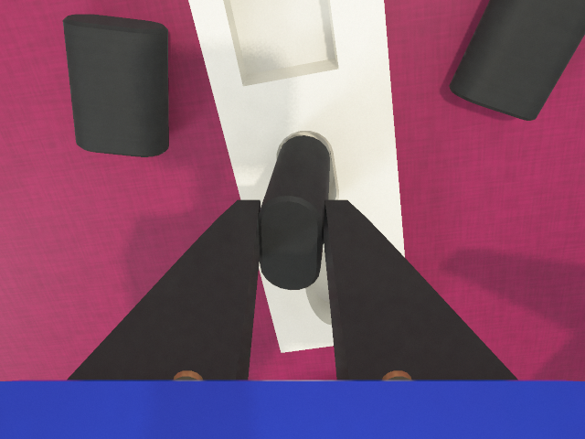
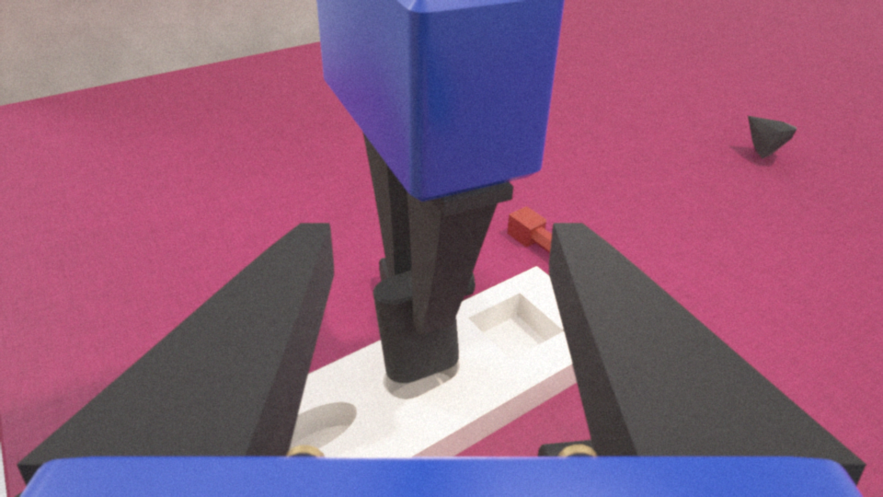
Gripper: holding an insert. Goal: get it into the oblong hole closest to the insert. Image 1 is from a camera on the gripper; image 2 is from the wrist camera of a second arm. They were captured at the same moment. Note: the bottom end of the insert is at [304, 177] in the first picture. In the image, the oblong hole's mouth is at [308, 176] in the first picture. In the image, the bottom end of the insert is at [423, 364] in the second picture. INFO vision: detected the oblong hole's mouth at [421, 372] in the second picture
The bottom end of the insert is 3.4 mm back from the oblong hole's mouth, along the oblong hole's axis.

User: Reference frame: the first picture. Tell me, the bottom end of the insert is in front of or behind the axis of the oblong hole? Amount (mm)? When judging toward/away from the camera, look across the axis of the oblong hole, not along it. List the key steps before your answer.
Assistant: The first picture: leading end at [304, 177], oblong hole at [308, 176]
The second picture: leading end at [423, 364], oblong hole at [421, 372]
Let g be the gap along the axis, d the offset away from the first picture's camera, and s the offset to the right in the first picture
s ≈ -1.6 mm
In the first picture it looks 0.2 mm out along the axis: 0.43 g + 0.9 d + 0.01 s = 0.2
In the second picture it looks 3.8 mm out along the axis: 0.66 g - 0.34 d - 0.67 s = 3.8
Solving: g = 3.4 mm, d = -1.4 mm
=> 1.4 mm in front
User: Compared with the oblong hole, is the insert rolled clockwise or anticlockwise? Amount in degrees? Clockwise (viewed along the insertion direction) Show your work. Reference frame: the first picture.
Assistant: Across its leading end, its midline runs from [282, 176] to [326, 178]
Matched to the oblong hole, that would run from [282, 179] to [326, 175]
So it's rolled about 10° clockwise
=> 10° clockwise
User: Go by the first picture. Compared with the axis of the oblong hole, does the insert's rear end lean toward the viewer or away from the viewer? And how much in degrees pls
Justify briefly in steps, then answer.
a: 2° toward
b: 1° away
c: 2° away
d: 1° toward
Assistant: Leading end at [304, 177]
30 mm back along its center line: [295, 218]
If it were straight, that would be at [306, 216]
The difference has a component of 2.4 px away from the viewer
At about 2.6 px/mm, that's 2.4 / 2.6 = 0.9 mm
Its rear end leans asin(0.9 / 30) = 2° that way, so its leading end points toward the viewer
=> c
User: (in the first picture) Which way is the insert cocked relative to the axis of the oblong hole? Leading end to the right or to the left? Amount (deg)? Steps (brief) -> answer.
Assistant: Leading end at [304, 177]
30 mm back along its center line: [295, 218]
If it were straight, that would be at [306, 216]
The difference has a component of 11.0 px to the left
At about 3.0 px/mm, that's 11.0 / 3.0 = 3.7 mm
Its rear end leans asin(3.7 / 30) = 7° that way, so its leading end points to the right
=> 7° right
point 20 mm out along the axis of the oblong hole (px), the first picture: [310, 200]
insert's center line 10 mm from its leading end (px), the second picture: [421, 347]
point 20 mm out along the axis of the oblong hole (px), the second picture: [421, 342]
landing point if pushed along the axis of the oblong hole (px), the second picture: [423, 369]
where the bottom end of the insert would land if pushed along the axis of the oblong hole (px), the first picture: [304, 173]
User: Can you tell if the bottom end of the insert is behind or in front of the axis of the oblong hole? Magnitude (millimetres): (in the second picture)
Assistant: 2.1 mm behind
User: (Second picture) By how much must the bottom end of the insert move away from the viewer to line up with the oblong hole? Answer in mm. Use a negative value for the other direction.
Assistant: -2.1
